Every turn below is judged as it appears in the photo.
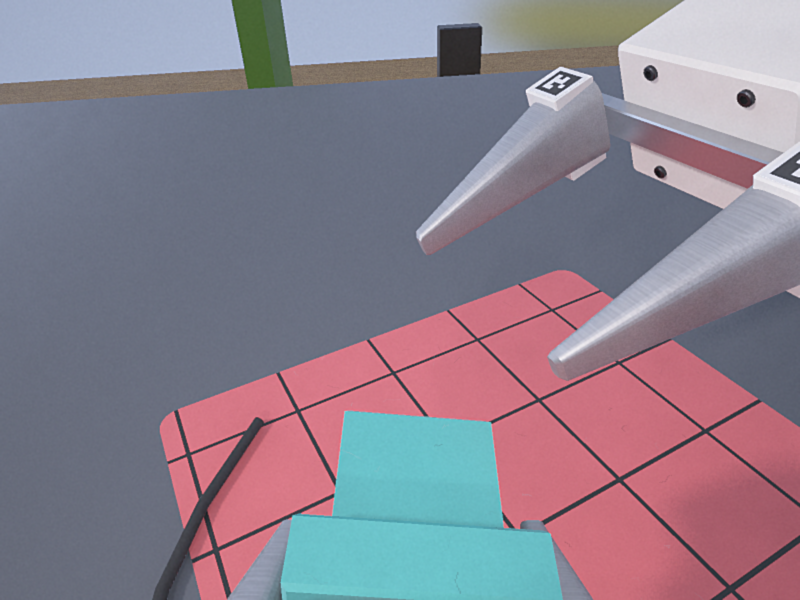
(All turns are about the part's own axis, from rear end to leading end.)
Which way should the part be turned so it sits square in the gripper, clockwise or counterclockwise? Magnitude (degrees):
Counterclockwise, 8°
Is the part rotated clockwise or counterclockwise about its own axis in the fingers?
Clockwise
